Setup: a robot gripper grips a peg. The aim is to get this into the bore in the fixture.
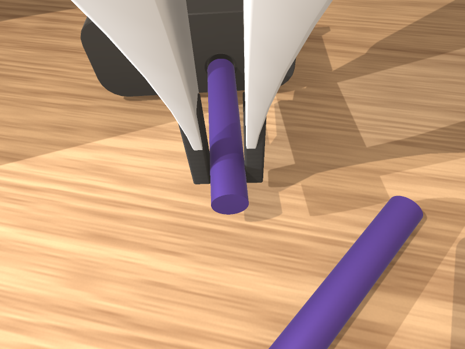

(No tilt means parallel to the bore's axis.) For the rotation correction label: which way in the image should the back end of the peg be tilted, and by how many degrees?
Left, 2°
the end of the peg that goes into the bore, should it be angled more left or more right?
right
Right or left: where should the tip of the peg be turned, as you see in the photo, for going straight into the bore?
right
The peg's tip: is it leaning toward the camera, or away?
away
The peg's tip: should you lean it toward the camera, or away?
toward
